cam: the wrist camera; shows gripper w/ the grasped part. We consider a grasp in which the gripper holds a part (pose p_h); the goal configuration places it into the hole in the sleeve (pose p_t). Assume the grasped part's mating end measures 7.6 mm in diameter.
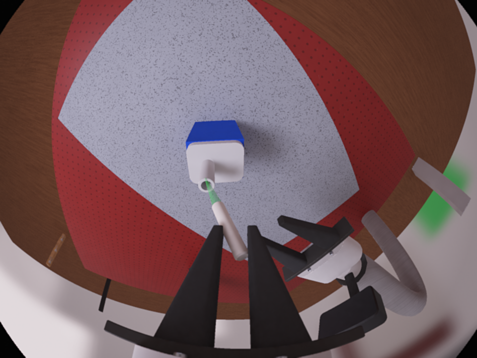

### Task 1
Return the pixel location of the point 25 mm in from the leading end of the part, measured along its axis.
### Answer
(213, 195)
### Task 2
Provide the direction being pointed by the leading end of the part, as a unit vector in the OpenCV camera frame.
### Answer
[-0.40, -0.55, 0.73]
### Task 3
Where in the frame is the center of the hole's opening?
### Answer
(206, 185)
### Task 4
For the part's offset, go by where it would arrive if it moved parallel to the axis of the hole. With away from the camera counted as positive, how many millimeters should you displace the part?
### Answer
9.3 mm
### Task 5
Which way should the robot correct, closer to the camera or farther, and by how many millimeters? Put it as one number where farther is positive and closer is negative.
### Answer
+9.3 mm
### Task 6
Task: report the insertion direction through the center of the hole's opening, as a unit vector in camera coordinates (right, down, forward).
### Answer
[-0.14, -0.52, 0.84]
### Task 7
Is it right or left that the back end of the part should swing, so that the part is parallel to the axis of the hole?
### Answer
left
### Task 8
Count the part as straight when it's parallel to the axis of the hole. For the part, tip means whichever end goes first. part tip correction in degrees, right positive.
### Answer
16.3
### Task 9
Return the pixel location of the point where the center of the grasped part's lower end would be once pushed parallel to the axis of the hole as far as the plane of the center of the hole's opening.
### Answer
(205, 177)
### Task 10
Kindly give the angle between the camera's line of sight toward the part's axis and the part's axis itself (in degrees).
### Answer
37.0
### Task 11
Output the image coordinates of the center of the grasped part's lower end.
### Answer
(205, 178)
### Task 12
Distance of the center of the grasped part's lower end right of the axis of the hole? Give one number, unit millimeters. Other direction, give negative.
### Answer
-1.3
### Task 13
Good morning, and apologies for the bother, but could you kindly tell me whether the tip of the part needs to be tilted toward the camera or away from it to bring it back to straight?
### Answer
Away
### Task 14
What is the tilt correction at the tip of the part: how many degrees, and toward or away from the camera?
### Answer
2.3° away from the camera
